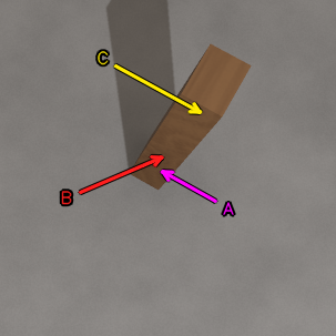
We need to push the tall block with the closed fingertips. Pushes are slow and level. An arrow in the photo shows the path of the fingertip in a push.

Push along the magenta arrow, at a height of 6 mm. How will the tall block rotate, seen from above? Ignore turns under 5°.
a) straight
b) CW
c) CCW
b
